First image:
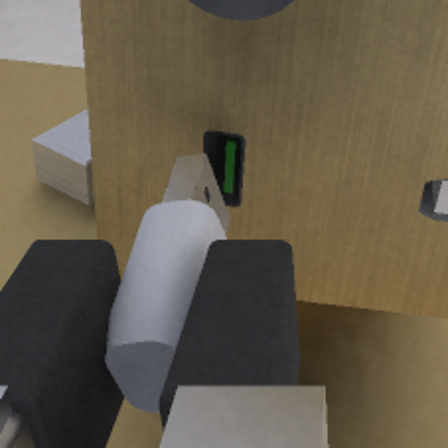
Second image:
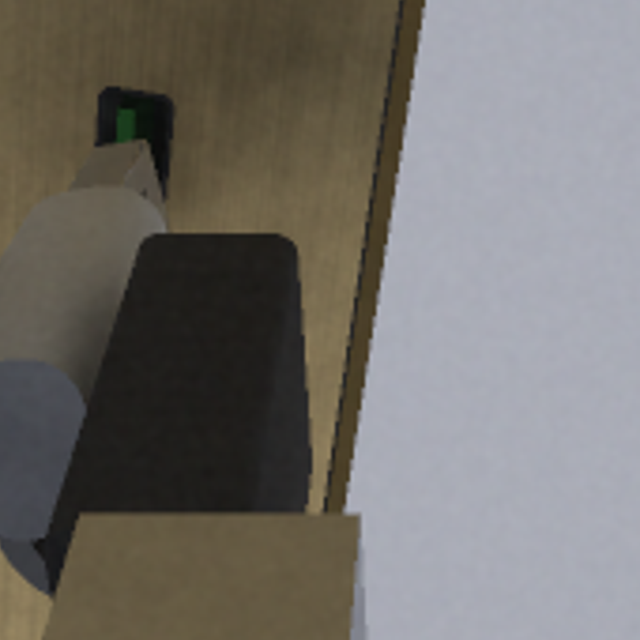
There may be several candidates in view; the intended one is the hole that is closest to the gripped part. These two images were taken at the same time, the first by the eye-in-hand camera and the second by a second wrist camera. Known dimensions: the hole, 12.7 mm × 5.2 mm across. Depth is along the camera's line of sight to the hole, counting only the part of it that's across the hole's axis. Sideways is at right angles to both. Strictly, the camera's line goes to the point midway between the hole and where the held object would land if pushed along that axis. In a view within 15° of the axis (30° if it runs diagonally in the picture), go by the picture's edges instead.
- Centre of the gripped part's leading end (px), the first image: (203, 188)
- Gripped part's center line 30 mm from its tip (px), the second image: (51, 394)
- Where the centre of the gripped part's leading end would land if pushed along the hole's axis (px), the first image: (210, 163)
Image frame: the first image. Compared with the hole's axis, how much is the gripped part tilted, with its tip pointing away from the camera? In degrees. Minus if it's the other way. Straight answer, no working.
0
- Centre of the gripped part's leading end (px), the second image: (139, 213)
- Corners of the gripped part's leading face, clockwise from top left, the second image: (91, 147), (147, 137), (185, 276), (131, 285)
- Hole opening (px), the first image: (223, 170)
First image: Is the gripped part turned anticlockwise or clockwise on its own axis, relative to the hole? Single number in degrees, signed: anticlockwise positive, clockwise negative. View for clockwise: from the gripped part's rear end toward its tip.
19
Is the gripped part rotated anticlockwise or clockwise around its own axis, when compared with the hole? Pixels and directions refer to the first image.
Anticlockwise
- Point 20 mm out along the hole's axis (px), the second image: (78, 267)
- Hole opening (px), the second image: (131, 169)
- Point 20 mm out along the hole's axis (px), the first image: (202, 254)
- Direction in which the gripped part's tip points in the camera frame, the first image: [0.00, -0.67, 0.74]
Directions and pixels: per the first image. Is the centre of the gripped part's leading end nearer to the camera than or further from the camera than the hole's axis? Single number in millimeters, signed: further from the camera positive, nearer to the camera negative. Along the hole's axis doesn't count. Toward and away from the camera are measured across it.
-1
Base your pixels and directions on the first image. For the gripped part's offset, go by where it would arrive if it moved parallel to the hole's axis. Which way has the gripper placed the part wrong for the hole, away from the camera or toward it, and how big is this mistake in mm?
Toward the camera, 1 mm.
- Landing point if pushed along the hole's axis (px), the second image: (153, 183)
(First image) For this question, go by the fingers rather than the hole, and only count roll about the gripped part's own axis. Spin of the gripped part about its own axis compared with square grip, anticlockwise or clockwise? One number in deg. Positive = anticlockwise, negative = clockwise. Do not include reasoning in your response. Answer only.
10
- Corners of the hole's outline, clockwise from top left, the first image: (207, 132), (242, 137), (237, 205), (204, 200)
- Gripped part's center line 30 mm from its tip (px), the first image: (165, 334)
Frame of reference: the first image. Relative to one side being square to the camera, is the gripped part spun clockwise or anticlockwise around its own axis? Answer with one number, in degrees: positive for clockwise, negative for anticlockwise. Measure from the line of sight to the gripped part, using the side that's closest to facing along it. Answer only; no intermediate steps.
-30
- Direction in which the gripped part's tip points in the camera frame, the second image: [0.00, -0.43, 0.90]
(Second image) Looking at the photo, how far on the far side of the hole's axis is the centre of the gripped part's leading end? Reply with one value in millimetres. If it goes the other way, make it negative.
0
